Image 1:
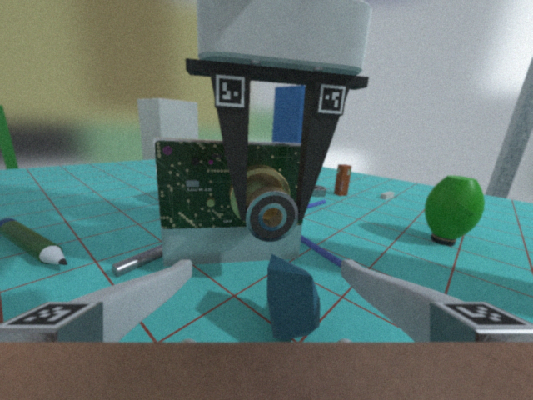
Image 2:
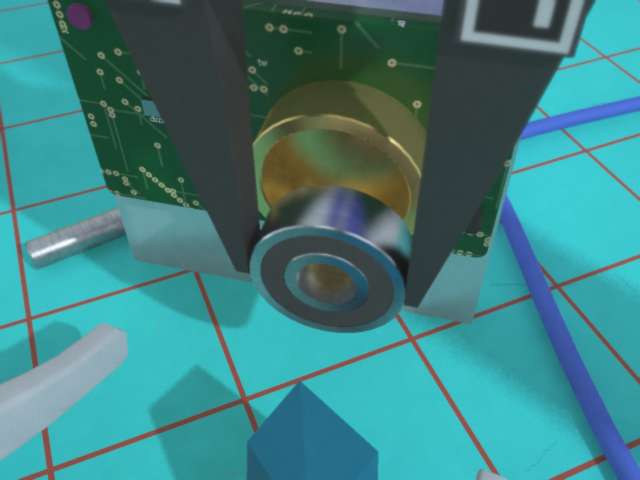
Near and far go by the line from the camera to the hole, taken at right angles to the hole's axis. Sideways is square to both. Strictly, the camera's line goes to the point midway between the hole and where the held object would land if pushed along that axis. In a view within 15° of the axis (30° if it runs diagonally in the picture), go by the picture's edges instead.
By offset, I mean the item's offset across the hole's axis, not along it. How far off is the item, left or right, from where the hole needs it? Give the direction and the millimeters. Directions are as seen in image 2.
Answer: 5 mm right
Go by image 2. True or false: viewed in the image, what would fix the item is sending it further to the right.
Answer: False
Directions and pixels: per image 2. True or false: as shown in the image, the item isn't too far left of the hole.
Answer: True
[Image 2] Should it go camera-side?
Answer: Yes.
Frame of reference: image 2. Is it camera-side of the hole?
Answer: No.
